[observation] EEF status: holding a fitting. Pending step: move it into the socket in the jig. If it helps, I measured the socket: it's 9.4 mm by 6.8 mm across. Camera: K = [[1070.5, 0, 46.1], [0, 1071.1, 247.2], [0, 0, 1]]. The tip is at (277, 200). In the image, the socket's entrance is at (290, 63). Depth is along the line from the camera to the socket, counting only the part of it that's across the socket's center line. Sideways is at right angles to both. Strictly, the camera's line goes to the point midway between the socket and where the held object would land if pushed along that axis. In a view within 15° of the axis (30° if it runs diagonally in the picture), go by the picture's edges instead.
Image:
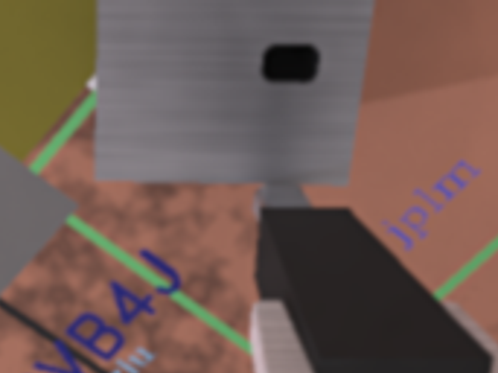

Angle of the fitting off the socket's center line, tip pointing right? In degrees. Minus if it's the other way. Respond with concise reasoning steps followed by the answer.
Tip at (277, 200)
50 mm back along its center line: (353, 341)
If it were straight, that would be at (328, 362)
The difference has a component of 31.0 px right
At about 7.8 px/mm, that's 31.0 / 7.8 = 4.0 mm
Its rear end leans asin(4.0 / 50) = 5° that way, so its tip points left
Final answer: -5
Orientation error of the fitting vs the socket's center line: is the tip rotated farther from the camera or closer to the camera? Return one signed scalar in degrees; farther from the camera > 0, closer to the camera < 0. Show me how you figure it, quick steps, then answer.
Tip at (277, 200)
50 mm back along its center line: (353, 341)
If it were straight, that would be at (328, 362)
The difference has a component of 11.2 px closer to the camera
At about 6.35 px/mm, that's 11.2 / 6.35 = 1.8 mm
Its rear end leans asin(1.8 / 50) = 2° that way, so its tip points farther from the camera
Final answer: 2
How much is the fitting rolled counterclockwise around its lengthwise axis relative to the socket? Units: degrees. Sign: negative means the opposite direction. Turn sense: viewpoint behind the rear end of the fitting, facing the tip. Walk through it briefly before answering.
Across its tip, its midline runs from (253, 200) to (302, 200)
Matched to the socket, that would run from (253, 200) to (302, 200)
So it's rolled about 0°
Final answer: 0
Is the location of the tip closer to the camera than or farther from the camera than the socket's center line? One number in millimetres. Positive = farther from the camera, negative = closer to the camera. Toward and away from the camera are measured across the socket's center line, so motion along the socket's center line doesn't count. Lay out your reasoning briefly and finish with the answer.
Tip at (277, 200), socket at (290, 63)
Gap along the axis ≈ 0.8 mm
Pushed straight in, it lands at (277, 198)
Its miss has a component of 121.5 px farther from the camera
Scale that way ≈ 5.45 px/mm
Offset = 121.5 / 5.45 = 22.3 mm
Final answer: 22.3
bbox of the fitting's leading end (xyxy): [253, 184, 302, 216]
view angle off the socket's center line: 20°
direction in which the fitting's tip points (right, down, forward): [0.00, -0.41, 0.91]
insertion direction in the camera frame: [0.06, -0.47, 0.88]
